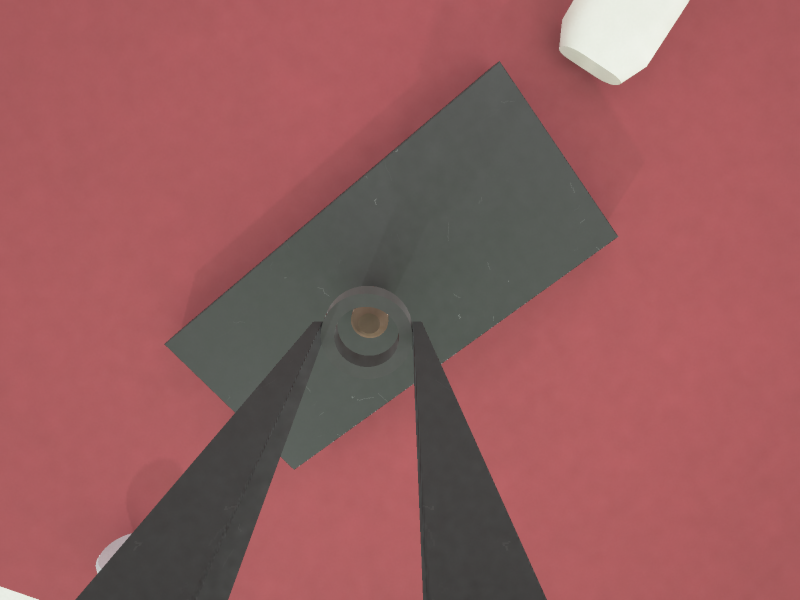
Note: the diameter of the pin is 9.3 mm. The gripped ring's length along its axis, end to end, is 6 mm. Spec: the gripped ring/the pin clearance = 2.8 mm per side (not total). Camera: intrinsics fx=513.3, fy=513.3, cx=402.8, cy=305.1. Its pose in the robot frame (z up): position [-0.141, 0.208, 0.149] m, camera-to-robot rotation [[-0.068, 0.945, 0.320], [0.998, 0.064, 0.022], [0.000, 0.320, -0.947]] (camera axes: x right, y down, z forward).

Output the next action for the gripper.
It's lined up and straight, so guide it straight on.
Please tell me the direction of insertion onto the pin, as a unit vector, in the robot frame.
[0.00, 0.00, -1.00]
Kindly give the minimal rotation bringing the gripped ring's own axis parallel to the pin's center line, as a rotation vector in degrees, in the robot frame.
[0, 0, 0]
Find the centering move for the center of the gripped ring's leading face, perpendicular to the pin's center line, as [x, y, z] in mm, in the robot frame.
[0.0, 0.0, 0.0]
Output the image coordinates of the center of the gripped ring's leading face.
(368, 327)
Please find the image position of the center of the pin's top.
(369, 323)
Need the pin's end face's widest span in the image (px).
22 px
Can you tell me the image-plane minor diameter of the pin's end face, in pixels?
20 px
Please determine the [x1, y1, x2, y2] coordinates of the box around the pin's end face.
[358, 313, 379, 333]
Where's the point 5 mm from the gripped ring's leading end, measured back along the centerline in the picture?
(367, 335)
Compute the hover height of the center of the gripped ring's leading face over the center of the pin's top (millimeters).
2.6 mm
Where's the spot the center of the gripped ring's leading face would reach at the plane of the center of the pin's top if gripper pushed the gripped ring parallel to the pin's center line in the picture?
(369, 323)
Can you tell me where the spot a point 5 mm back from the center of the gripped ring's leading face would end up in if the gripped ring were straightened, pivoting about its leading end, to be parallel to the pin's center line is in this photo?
(367, 335)
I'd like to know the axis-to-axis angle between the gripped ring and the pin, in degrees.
0°
